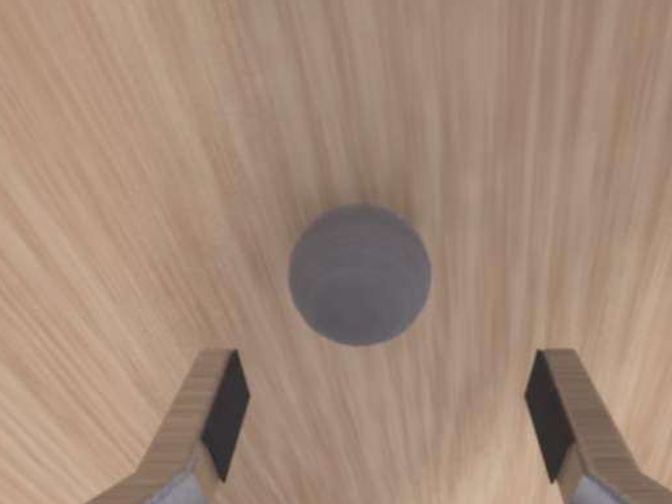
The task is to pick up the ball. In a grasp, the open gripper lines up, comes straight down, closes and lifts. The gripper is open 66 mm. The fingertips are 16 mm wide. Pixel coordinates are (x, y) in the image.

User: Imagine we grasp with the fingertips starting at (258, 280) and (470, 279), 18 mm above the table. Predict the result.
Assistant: It's held firmly, and lifts cleanly.
